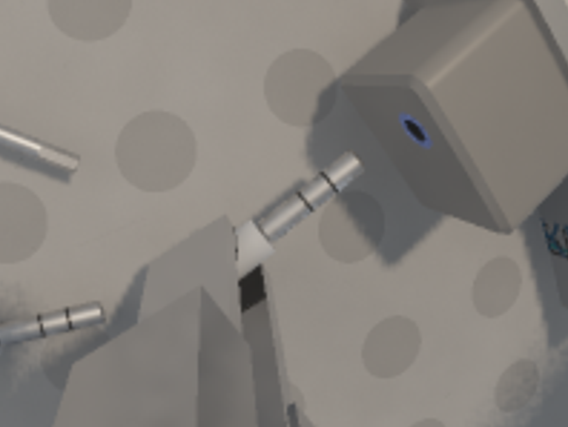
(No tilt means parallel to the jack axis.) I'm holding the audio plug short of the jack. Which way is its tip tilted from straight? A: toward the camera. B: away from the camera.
A
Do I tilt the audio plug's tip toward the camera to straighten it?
No.
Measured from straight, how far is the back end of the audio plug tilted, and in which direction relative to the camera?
8°, away from the camera
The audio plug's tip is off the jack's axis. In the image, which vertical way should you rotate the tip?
Up
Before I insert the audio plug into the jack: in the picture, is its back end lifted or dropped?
Lifted
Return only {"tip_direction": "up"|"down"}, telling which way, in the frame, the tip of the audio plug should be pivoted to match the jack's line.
{"tip_direction": "up"}
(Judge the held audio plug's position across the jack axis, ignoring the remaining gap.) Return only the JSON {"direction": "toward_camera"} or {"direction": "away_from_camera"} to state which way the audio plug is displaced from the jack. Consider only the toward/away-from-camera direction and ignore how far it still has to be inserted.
{"direction": "away_from_camera"}
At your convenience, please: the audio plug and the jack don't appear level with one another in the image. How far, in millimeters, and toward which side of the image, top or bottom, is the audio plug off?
Toward the top, 4.0 mm
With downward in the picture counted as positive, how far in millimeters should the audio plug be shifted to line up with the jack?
+4.0 mm
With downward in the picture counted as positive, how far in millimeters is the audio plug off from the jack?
-4.0 mm
